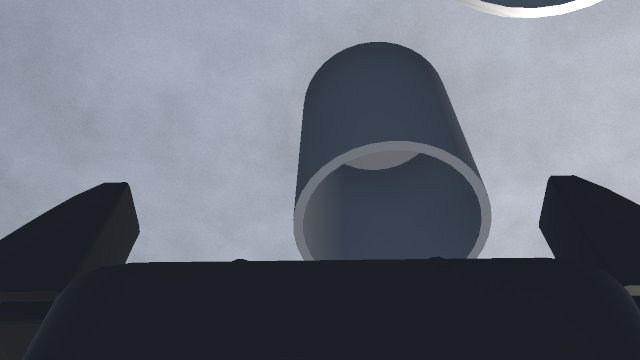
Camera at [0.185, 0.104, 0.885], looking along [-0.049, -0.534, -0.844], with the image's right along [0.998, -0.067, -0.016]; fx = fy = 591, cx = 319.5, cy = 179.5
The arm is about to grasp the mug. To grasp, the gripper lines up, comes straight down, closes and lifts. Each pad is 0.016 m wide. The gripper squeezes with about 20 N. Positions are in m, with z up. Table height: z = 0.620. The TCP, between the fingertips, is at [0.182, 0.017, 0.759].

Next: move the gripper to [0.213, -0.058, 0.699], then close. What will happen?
It's held firmly, and lifts cleanly.
